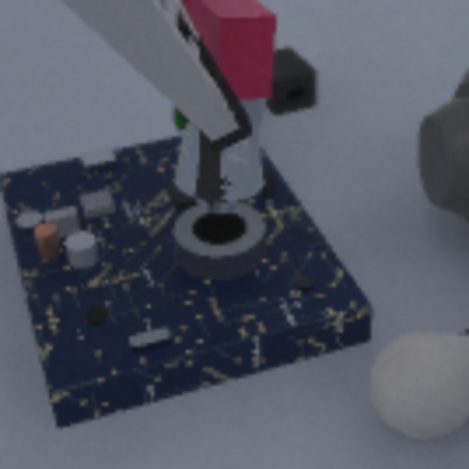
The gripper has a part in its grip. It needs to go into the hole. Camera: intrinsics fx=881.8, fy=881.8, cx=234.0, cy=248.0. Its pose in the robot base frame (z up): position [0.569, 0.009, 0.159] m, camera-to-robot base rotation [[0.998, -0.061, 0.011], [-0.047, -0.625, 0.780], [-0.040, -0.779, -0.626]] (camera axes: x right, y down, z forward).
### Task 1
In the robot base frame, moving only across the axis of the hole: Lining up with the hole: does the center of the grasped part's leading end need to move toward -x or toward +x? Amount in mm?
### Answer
0.0 mm
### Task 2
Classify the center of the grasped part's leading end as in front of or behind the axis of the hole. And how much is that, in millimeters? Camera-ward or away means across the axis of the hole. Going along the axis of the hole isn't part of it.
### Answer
In front, 12.6 mm
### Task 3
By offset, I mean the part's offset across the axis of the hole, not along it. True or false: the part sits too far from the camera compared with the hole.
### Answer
False
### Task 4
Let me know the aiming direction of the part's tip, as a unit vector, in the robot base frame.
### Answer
[-0.10, -0.14, -0.99]
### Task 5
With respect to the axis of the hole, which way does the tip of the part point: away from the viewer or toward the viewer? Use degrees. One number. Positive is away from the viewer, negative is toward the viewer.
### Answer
-8
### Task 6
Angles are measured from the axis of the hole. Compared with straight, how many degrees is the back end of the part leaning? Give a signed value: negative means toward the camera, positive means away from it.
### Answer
+8°
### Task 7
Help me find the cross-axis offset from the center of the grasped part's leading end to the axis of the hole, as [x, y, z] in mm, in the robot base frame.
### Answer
[0.0, 12.6, 0.0]
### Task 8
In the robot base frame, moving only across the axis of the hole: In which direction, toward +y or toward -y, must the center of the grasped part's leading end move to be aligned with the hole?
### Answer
+y
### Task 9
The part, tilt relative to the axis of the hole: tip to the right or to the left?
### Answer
Left
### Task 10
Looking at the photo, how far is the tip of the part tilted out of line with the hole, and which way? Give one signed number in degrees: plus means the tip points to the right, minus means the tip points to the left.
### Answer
-6°
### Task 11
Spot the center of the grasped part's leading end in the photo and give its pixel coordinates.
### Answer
(217, 206)
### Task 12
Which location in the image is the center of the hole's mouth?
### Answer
(219, 227)
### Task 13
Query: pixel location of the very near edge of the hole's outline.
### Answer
(220, 244)
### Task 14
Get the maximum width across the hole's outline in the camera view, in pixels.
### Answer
55 px
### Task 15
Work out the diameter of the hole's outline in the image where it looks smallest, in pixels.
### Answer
33 px
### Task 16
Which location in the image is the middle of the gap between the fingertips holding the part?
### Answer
(230, 96)
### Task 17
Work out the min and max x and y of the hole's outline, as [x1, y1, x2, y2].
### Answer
[191, 211, 247, 244]
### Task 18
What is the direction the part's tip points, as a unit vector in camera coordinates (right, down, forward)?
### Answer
[-0.05, 0.86, 0.51]
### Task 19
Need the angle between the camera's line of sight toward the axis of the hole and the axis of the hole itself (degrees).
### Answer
53°
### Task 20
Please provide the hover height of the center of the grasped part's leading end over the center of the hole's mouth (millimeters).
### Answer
15.9 mm
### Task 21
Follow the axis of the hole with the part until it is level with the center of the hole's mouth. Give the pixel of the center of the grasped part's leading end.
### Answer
(221, 258)
